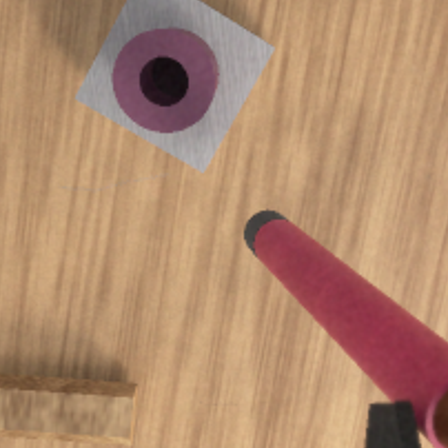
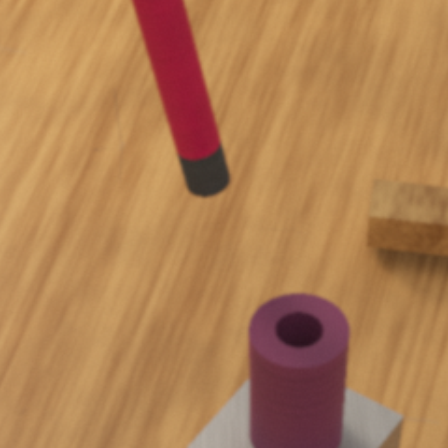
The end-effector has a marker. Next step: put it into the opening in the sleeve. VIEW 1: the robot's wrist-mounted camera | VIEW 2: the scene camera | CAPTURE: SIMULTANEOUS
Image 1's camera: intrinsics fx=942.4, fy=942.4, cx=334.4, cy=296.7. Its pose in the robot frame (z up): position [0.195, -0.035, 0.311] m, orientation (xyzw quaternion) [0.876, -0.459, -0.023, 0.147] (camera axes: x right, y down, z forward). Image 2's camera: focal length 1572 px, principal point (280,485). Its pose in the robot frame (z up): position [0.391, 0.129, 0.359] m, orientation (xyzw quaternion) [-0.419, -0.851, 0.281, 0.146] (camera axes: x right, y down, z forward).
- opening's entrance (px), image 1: (164,81)
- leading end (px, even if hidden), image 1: (266,232)
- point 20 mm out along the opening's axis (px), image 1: (157,86)
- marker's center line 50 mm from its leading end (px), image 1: (318,279)
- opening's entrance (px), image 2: (299,329)
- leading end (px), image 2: (209,184)
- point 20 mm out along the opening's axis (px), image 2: (301,273)
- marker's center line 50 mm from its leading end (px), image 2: (165,26)
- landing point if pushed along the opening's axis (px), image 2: (210,226)
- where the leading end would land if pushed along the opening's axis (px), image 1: (265,220)
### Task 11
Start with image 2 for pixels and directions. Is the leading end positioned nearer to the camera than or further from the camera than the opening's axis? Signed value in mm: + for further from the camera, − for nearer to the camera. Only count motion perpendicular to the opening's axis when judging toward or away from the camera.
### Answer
37.0
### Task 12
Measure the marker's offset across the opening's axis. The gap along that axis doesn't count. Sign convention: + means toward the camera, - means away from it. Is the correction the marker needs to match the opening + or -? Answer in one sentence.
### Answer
The correction is +.
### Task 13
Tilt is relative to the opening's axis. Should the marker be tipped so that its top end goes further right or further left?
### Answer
right
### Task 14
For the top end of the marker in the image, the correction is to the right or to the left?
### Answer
right
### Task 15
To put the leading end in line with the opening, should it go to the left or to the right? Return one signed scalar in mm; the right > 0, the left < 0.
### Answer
22.9
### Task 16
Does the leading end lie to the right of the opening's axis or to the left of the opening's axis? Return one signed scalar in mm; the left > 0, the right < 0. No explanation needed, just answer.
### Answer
22.9
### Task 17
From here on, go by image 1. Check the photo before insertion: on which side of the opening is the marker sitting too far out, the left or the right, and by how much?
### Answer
The right, 24.5 mm
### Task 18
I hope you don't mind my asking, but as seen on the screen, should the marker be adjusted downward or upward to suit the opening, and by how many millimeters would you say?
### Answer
Upward, 36.0 mm
